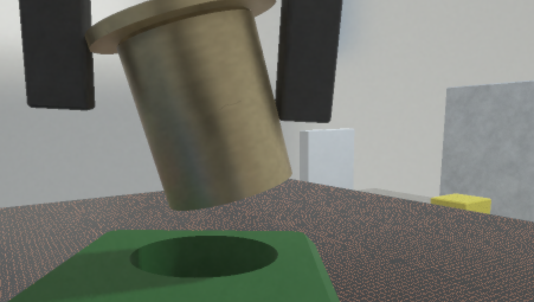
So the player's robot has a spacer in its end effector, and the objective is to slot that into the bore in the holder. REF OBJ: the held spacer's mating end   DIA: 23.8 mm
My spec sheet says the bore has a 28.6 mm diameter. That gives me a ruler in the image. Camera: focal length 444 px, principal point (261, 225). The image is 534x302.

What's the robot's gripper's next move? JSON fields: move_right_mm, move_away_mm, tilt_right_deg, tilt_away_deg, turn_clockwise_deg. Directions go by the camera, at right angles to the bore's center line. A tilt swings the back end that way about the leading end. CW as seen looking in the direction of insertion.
{"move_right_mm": -5.1, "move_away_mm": 1.2, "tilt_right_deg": 16, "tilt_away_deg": 3, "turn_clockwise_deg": 0}
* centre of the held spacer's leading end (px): (230, 188)
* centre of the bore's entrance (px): (205, 253)
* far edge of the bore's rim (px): (206, 235)
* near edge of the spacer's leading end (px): (234, 201)
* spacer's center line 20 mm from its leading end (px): (199, 79)
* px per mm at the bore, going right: 5.1
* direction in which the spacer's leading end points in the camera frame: [0.25, 0.92, 0.29]
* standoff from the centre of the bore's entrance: 13 mm
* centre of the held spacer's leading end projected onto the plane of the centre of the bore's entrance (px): (231, 254)
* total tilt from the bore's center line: 15.7°
